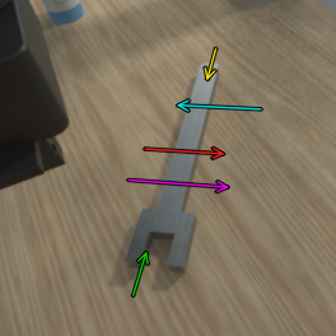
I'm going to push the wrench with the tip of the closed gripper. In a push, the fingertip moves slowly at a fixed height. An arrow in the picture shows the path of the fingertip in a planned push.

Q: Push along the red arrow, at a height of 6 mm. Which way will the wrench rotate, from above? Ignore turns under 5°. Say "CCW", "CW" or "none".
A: CW
